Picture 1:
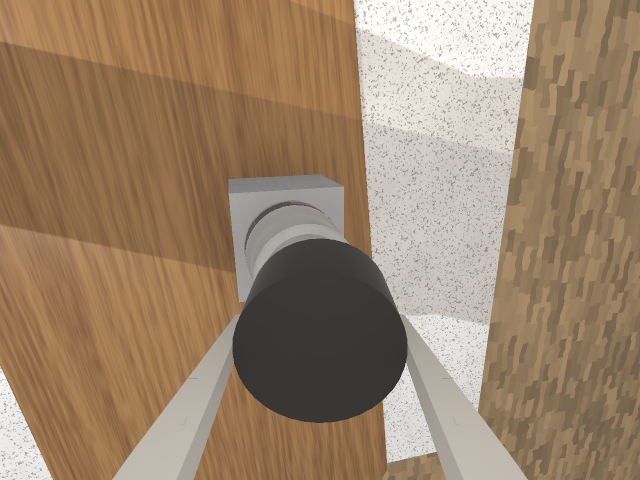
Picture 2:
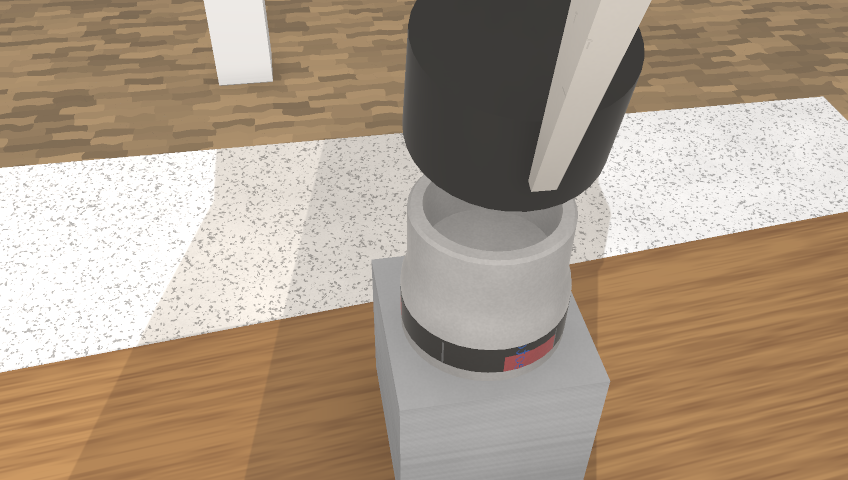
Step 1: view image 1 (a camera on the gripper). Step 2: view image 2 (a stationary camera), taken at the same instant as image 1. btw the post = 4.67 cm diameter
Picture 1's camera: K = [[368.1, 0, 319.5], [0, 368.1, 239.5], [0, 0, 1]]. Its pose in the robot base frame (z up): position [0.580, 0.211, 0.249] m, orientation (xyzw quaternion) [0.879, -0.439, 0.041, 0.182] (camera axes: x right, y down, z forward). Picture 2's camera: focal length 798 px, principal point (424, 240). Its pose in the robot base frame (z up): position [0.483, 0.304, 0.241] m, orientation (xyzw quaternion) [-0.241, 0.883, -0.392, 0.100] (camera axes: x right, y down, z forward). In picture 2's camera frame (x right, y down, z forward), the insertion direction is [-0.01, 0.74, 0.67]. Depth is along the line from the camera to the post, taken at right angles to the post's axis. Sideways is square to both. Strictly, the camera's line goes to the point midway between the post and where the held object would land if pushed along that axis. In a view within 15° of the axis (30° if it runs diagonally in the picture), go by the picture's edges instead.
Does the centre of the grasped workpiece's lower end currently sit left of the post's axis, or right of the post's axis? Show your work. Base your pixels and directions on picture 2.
Leading end at (505, 129), post at (492, 203)
Gap along the axis ≈ 24.2 mm
Pushed straight on, it lands at (498, 202)
Its miss has a component of 6.1 px right
Scale that way ≈ 3.68 px/mm
Offset = 6.1 / 3.68 = 1.7 mm
So: Right
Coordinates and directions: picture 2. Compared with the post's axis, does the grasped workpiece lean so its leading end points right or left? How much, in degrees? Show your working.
Leading end at (505, 129)
30 mm back along its center line: (525, 37)
If it were straight, that would be at (516, 19)
The difference has a component of 10.5 px right
At about 4.47 px/mm, that's 10.5 / 4.47 = 2.3 mm
Its rear end leans asin(2.3 / 30) = 4° that way, so its leading end points left
So: Left, 4 degrees
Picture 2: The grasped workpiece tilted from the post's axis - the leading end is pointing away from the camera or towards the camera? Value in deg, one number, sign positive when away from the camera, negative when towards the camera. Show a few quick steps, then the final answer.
Leading end at (505, 129)
30 mm back along its center line: (525, 37)
If it were straight, that would be at (516, 19)
The difference has a component of 13.8 px towards the camera
At about 2.11 px/mm, that's 13.8 / 2.11 = 6.5 mm
Its rear end leans asin(6.5 / 30) = 13° that way, so its leading end points away from the camera
So: 13
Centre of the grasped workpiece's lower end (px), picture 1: (320, 304)
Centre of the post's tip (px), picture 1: (307, 275)
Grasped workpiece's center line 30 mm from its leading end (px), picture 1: (320, 351)
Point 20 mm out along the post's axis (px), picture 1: (317, 295)
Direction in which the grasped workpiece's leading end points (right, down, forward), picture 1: [0.00, -0.31, 0.95]
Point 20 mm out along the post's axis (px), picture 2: (497, 143)
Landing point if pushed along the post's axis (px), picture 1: (307, 279)
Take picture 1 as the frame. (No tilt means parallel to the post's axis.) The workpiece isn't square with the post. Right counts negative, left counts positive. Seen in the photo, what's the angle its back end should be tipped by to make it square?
-12°
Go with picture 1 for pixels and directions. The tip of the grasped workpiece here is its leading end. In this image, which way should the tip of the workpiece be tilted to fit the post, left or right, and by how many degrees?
Left, 12 degrees
